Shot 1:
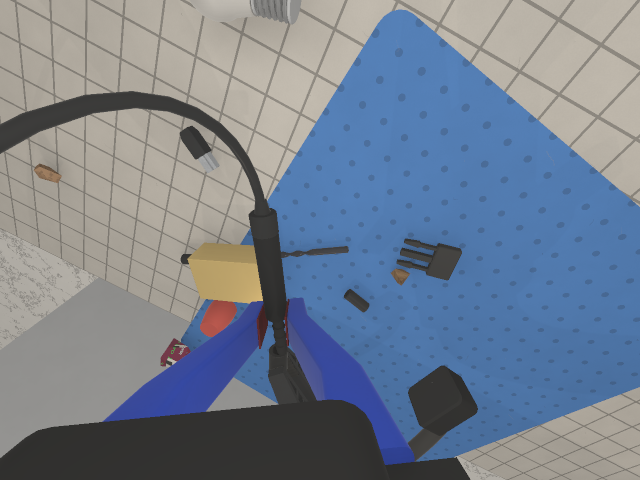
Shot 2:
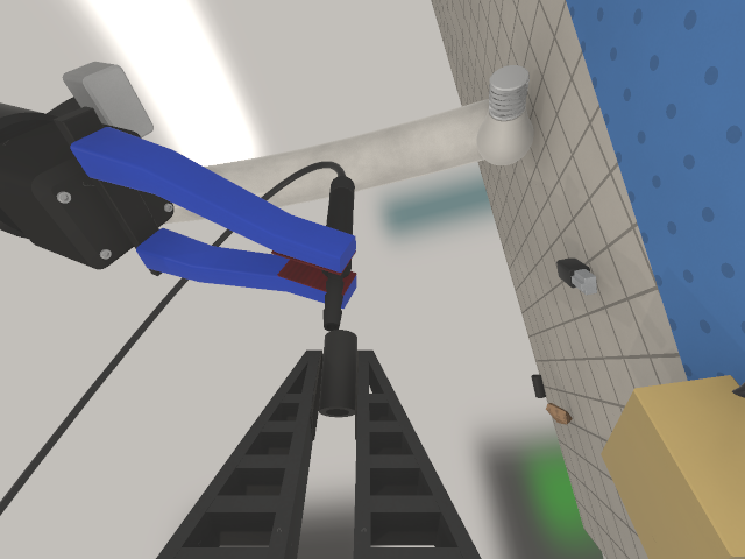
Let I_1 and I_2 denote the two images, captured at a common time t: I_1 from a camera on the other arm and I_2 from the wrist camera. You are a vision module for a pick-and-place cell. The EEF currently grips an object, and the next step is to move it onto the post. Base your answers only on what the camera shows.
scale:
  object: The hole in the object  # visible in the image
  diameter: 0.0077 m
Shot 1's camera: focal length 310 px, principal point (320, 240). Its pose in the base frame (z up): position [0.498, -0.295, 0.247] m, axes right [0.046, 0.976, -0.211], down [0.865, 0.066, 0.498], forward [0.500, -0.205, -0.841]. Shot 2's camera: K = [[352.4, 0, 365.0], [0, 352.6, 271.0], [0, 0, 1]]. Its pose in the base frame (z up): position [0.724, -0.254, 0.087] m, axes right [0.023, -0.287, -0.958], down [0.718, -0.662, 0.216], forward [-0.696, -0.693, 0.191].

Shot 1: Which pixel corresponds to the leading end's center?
(278, 349)

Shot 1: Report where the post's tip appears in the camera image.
(282, 351)

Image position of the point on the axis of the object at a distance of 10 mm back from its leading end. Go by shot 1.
(278, 361)

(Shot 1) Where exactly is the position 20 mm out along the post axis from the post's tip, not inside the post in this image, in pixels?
(285, 373)

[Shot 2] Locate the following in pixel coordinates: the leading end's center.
(341, 336)

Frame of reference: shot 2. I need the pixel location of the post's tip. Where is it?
(331, 327)

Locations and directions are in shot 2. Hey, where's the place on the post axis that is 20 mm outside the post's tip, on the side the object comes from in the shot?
(327, 378)

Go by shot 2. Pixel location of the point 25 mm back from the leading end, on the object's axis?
(337, 408)

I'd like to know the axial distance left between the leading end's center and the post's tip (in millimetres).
2 mm

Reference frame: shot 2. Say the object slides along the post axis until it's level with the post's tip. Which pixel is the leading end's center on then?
(341, 331)

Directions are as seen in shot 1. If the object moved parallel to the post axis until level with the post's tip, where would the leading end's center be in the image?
(278, 347)

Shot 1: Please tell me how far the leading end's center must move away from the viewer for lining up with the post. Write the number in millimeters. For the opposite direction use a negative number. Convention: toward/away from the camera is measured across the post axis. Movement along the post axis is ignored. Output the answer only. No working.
-4

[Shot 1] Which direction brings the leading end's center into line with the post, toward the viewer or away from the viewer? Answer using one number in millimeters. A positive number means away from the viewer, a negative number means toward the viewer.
-4

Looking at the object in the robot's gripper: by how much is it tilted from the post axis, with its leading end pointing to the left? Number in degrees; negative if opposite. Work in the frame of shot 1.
-7

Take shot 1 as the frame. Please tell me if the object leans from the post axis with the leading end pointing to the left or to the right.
right
